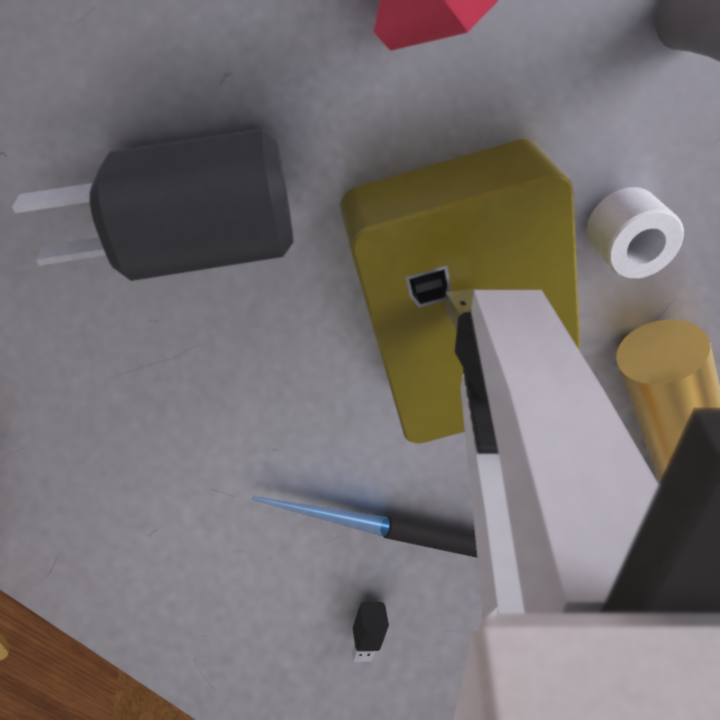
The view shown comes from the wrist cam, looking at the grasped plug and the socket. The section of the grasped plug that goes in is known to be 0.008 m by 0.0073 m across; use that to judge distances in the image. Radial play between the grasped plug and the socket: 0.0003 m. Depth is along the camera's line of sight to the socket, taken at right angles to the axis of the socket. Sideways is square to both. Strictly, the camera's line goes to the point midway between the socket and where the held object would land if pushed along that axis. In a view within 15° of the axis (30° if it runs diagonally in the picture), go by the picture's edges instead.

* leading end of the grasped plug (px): [460, 302]
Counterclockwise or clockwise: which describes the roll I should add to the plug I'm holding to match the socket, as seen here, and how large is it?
Counterclockwise, 13°.
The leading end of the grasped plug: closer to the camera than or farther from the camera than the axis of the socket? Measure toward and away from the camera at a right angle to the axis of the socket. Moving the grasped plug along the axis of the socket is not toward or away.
farther
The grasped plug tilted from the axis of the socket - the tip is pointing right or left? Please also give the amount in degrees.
5 deg left
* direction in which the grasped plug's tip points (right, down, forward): [-0.22, -0.60, 0.77]
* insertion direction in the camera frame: [-0.14, -0.61, 0.78]
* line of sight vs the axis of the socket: 35 deg
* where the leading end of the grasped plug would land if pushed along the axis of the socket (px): [458, 297]
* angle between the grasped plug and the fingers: 13 deg
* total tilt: 5 deg
